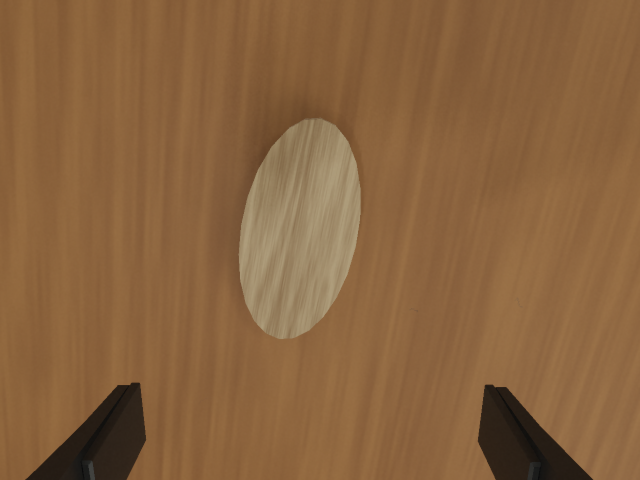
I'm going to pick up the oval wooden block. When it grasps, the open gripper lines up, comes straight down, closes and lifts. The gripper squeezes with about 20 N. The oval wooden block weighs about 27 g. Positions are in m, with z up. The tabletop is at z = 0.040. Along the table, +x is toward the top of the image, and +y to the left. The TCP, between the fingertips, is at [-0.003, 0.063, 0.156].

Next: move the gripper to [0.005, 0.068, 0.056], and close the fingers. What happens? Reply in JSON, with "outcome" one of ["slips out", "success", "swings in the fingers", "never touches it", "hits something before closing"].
{"outcome": "never touches it"}

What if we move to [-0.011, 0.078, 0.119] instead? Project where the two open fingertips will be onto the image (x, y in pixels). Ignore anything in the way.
[141, 356] and [387, 358]

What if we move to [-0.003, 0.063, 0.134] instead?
[173, 357] and [452, 359]

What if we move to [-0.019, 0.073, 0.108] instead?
[170, 359] and [396, 361]

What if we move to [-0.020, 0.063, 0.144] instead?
[167, 440] and [458, 441]
